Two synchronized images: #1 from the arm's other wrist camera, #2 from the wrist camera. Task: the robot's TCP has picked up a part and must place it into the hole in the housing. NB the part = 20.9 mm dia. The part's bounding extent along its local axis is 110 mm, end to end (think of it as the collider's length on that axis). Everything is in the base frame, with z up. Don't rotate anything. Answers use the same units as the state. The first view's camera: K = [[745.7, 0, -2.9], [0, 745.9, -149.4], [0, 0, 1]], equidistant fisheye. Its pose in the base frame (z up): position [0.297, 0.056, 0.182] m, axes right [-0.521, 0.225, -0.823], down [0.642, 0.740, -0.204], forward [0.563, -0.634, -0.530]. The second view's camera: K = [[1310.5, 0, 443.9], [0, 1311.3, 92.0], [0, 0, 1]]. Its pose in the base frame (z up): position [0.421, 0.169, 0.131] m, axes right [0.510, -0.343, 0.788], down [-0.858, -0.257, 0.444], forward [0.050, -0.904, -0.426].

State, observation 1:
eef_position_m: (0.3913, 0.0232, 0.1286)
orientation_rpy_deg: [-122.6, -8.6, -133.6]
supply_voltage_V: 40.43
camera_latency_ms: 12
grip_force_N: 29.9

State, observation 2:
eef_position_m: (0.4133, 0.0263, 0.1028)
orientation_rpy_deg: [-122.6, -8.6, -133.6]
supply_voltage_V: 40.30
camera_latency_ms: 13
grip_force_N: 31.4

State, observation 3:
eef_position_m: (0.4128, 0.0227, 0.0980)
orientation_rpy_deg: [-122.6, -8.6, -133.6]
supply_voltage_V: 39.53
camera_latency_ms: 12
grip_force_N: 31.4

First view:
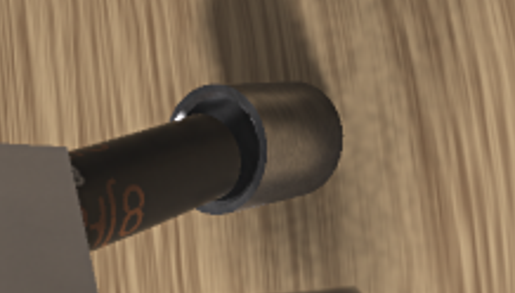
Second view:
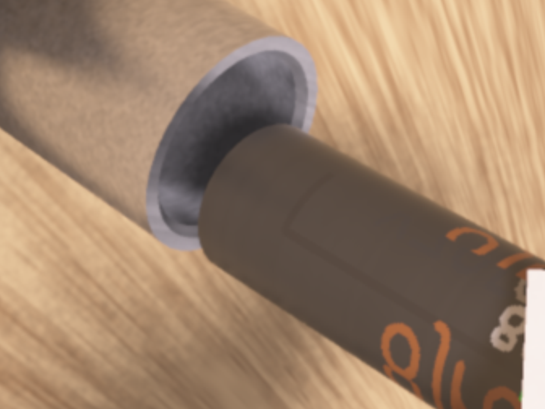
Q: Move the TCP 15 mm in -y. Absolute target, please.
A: (0.4128, 0.0077, 0.0980)
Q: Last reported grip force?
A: 31.4 N
